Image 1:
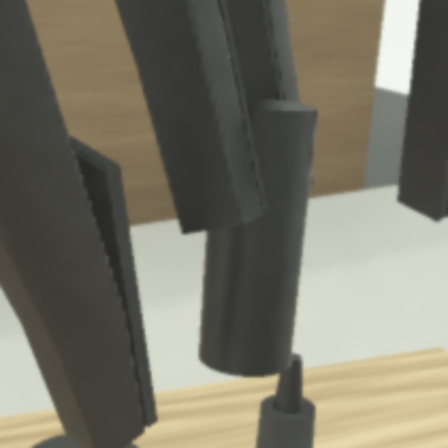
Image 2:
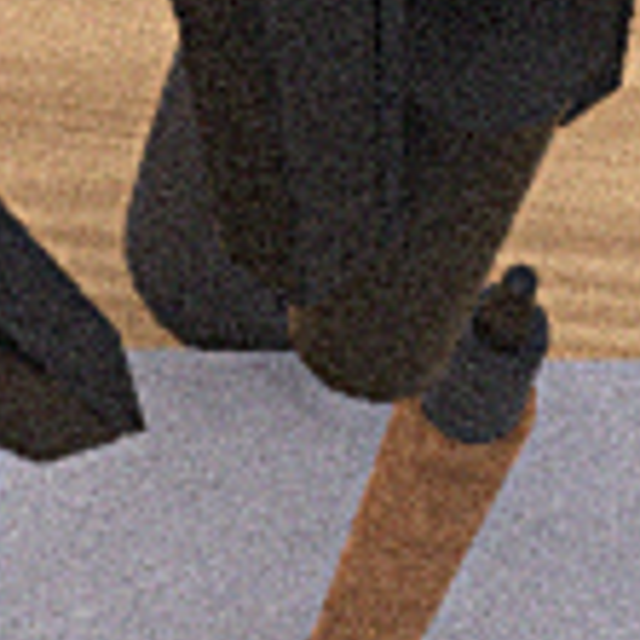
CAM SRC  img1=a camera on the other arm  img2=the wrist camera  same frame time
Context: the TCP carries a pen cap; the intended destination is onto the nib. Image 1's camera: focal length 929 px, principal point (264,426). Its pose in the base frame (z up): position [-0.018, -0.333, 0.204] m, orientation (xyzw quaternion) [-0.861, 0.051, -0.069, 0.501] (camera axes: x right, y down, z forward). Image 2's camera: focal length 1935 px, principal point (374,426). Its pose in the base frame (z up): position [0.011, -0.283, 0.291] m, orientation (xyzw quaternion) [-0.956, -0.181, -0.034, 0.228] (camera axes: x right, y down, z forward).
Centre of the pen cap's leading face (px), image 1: (244,360)
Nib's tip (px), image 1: (292,356)
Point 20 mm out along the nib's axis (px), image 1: (302,250)
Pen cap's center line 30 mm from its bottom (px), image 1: (260,172)
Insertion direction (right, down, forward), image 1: [-0.07, 0.87, 0.49]
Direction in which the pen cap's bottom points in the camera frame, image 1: [-0.09, 0.91, 0.41]
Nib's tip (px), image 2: (522,278)
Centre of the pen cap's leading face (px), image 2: (370,331)
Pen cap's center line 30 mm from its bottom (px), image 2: (449,128)
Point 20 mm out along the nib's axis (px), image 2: (571,165)
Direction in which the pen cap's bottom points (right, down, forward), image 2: [-0.20, 0.48, 0.86]
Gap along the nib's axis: 6.5 mm
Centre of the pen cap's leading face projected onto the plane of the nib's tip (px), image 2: (360,364)
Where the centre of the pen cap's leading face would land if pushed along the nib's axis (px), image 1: (242,396)
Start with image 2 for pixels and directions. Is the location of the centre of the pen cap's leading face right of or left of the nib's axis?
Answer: Left
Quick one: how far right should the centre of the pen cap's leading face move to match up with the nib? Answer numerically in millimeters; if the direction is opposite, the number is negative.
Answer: 11.5
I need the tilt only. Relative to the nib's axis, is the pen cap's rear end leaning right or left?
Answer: Right
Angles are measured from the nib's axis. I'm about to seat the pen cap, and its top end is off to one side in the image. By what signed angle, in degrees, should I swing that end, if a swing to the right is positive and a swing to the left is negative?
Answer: -2°
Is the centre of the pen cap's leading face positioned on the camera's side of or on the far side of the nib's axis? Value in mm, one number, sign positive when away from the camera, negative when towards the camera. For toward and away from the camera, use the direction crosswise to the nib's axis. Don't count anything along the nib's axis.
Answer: -15.0
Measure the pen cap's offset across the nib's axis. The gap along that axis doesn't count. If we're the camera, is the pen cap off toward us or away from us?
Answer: toward us
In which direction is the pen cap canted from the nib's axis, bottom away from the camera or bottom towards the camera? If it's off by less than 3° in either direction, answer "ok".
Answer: Towards
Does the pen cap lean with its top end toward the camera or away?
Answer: away
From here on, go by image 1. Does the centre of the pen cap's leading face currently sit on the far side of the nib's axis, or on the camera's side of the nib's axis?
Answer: Camera's side
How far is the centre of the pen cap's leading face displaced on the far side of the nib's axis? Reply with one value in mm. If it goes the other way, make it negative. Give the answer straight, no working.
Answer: -17.0
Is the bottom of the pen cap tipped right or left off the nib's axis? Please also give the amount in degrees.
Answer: Left, 1°
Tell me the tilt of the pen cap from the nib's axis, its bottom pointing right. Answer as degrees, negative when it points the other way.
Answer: -1
